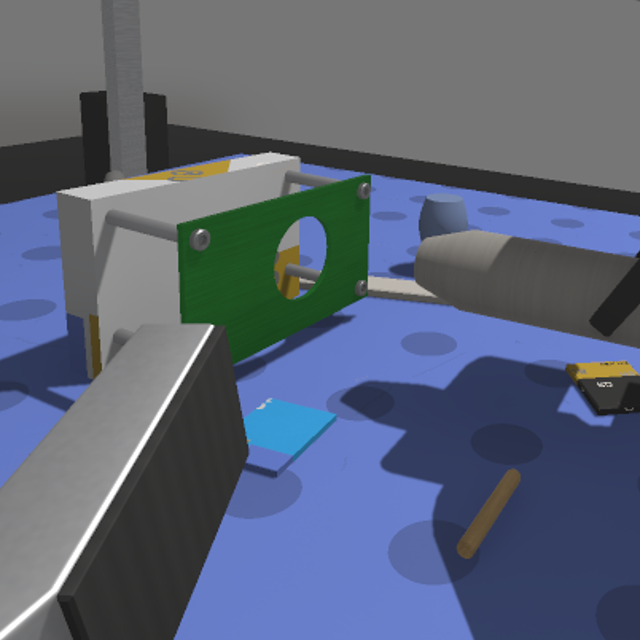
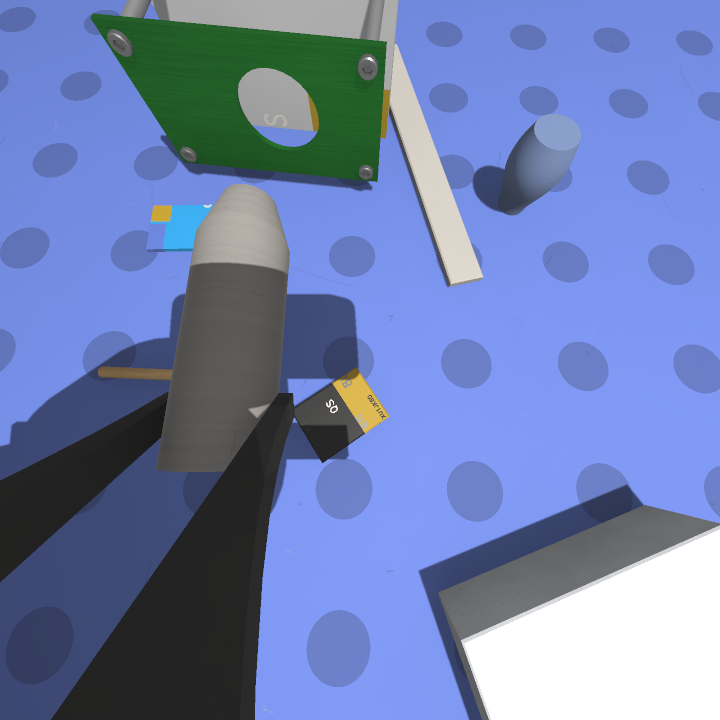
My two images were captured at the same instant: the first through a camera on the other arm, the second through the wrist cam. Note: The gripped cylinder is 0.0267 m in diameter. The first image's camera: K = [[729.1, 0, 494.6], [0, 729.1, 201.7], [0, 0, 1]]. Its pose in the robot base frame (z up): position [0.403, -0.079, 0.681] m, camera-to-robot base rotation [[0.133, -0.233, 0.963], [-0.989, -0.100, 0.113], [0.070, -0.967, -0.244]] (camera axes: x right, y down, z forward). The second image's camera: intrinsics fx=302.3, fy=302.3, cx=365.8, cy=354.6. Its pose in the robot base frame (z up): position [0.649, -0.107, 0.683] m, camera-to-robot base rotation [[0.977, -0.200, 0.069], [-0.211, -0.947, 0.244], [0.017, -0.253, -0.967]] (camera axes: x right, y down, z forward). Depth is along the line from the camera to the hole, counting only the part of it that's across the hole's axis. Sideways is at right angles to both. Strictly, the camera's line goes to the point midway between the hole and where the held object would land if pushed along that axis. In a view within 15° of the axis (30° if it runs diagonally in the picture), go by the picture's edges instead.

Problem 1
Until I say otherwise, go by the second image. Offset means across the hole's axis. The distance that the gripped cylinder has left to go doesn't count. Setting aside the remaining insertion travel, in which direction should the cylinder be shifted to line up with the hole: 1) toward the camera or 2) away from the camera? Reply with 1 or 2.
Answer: 2
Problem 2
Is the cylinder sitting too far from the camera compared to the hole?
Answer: No
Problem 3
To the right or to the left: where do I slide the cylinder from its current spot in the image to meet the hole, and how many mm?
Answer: To the right, 2.3 mm
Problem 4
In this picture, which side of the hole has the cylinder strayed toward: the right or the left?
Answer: It has strayed toward the left.
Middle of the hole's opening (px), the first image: (304, 258)
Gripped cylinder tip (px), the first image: (424, 261)
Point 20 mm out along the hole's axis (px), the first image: (349, 269)
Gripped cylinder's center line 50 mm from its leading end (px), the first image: (570, 289)
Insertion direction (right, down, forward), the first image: [-0.90, -0.17, 0.41]
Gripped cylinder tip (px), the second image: (250, 203)
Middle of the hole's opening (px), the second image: (279, 114)
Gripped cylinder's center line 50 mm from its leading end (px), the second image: (232, 355)
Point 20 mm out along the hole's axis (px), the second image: (269, 155)
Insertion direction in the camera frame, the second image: [0.11, -0.96, 0.25]
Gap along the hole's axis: 49.0 mm
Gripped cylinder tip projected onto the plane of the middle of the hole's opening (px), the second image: (277, 90)
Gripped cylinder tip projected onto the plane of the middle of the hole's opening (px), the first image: (307, 234)
